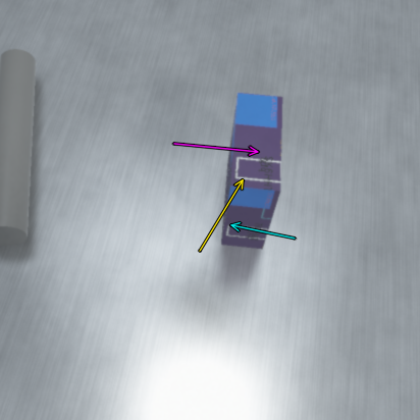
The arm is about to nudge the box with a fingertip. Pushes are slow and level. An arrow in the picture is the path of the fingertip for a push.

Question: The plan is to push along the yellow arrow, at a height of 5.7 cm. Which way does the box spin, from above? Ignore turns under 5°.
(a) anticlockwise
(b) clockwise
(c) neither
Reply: c
